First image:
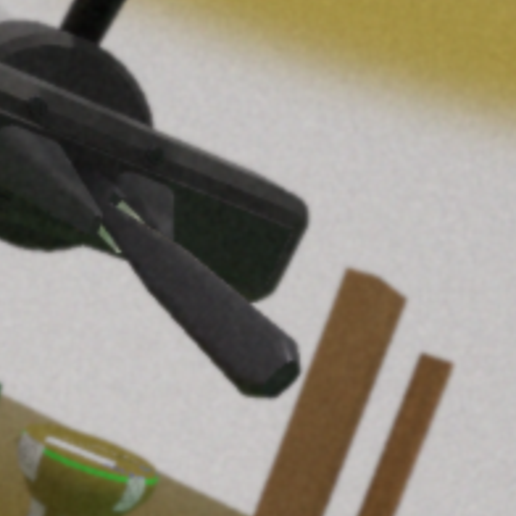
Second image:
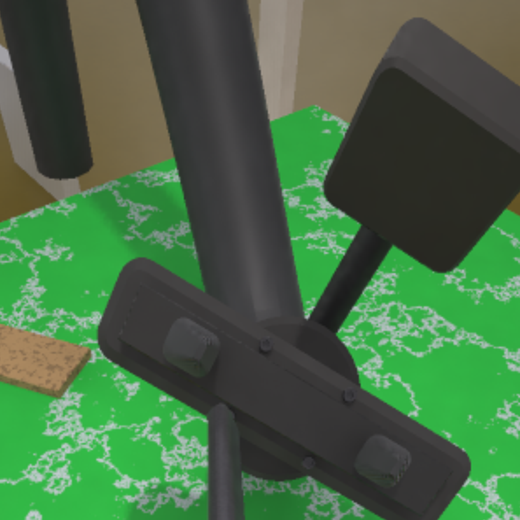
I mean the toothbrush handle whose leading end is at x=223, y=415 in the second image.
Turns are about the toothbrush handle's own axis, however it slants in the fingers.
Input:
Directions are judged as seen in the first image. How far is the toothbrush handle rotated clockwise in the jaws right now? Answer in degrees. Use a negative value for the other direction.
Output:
24
